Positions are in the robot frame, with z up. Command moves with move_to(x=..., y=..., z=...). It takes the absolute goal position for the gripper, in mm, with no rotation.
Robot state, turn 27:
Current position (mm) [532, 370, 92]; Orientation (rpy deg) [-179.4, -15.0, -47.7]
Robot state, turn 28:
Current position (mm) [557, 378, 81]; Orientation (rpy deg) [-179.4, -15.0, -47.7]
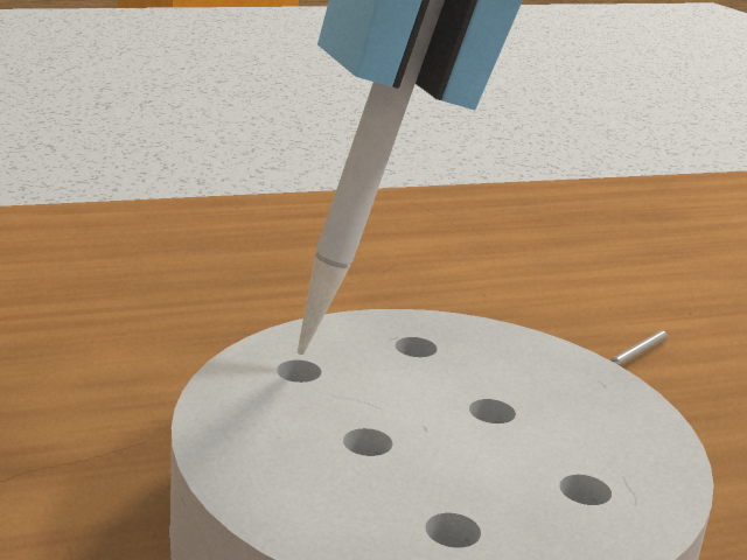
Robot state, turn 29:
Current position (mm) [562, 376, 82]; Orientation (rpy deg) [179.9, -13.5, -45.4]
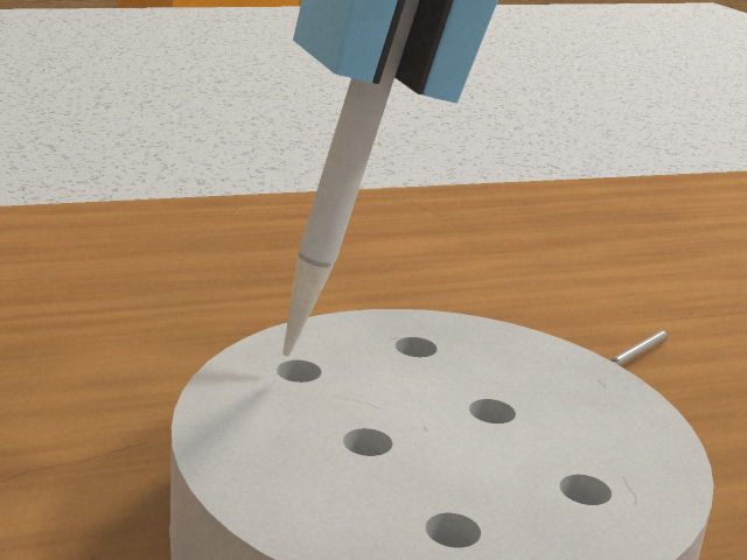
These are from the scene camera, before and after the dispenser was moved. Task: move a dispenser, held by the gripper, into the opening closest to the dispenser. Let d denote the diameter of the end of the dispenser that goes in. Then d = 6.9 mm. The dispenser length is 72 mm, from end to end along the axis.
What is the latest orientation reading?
[179.9, -13.5, -45.4]
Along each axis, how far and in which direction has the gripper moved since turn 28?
[5, -2, 1]
